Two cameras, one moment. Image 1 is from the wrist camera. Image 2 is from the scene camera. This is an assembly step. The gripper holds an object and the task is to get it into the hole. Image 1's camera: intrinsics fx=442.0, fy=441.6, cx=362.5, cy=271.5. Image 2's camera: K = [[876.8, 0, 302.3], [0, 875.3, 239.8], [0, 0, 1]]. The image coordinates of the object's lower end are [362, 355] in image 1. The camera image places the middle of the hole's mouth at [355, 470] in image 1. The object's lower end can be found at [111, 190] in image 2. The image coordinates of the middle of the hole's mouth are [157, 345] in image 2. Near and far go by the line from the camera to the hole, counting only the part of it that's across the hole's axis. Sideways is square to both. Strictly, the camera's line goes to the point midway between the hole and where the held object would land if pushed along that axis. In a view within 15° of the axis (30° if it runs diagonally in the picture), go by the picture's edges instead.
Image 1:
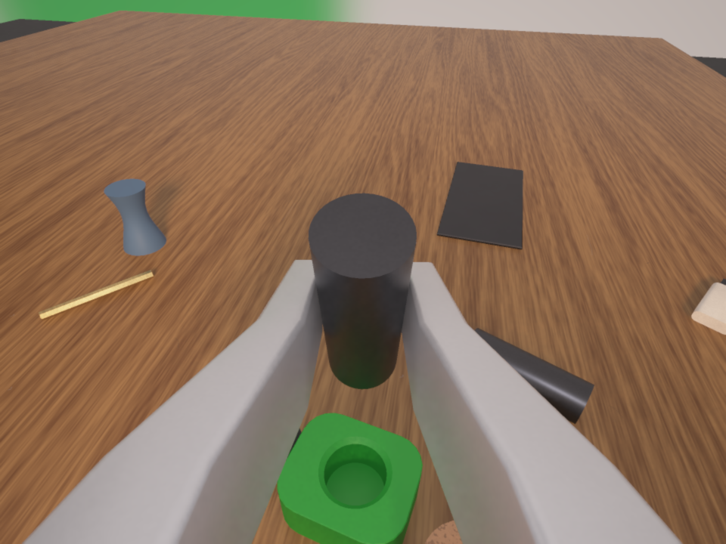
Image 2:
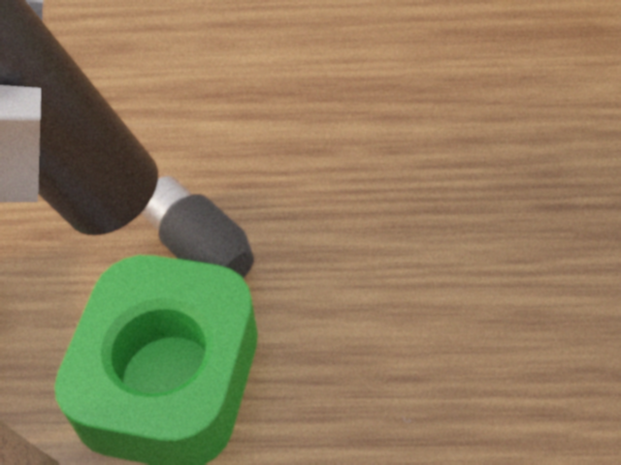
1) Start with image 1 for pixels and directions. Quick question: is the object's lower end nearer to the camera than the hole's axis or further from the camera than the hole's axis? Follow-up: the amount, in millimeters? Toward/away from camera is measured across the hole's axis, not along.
3 mm further

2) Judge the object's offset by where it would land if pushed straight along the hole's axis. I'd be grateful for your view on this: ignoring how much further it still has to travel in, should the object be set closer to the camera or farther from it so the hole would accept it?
closer

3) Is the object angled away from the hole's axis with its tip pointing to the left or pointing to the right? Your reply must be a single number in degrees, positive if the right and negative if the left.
1

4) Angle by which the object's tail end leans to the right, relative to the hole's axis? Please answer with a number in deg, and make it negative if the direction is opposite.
-1

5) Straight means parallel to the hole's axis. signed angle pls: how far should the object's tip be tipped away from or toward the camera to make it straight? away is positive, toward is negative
-18°

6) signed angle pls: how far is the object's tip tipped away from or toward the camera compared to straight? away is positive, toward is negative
+18°
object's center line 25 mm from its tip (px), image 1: [362, 315]
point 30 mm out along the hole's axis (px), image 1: [355, 425]
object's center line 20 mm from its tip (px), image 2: [50, 123]
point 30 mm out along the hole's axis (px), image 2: [131, 278]
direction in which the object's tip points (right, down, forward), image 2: [0.34, 0.52, 0.78]
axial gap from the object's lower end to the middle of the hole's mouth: 62 mm
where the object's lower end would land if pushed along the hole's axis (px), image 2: [168, 350]
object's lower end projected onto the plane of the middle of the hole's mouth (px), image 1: [360, 463]

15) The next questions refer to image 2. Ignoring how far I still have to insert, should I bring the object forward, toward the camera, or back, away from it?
I should bring it back.

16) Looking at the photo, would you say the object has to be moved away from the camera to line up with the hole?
Yes
